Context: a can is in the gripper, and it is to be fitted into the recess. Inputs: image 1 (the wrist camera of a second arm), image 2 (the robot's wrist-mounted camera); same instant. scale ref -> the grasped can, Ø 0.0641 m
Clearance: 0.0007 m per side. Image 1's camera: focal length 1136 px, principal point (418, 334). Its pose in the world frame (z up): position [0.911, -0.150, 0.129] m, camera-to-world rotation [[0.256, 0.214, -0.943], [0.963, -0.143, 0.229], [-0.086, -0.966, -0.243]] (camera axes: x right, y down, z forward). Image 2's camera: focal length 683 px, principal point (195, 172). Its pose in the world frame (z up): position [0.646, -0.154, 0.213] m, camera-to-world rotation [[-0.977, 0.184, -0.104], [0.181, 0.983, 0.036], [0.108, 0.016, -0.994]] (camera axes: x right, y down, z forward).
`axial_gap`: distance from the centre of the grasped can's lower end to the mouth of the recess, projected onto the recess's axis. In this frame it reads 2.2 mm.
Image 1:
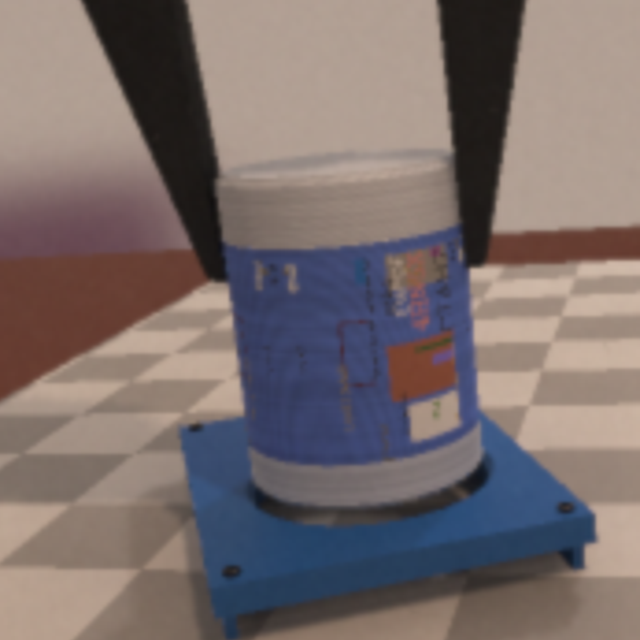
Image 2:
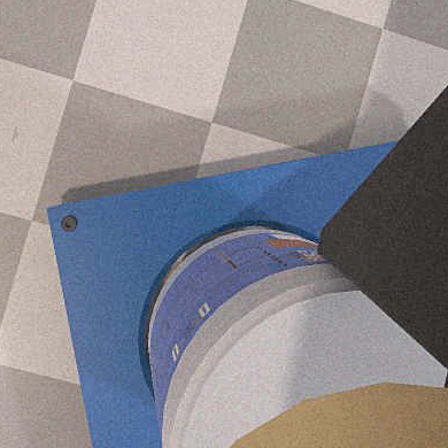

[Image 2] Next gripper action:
It's lined up and straight, so push it straight in.
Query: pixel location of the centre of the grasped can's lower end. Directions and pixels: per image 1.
(368, 466)
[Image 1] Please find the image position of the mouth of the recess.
(370, 474)
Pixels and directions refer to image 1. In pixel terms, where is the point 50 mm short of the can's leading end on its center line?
(350, 291)
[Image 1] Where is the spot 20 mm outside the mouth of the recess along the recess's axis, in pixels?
(363, 405)
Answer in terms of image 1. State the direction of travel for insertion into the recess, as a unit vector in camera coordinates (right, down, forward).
[0.09, 0.97, 0.24]
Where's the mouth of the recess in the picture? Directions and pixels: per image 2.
(256, 337)
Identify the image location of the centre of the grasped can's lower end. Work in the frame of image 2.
(257, 337)
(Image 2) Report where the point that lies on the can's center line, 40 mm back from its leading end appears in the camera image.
(291, 382)
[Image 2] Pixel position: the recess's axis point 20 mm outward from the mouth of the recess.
(270, 356)
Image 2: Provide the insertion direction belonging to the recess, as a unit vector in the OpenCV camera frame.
[-0.11, -0.02, 0.99]
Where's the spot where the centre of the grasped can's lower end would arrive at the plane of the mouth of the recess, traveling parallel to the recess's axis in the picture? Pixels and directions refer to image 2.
(256, 335)
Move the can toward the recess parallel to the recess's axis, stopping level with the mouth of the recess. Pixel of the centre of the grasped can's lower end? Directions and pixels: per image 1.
(369, 474)
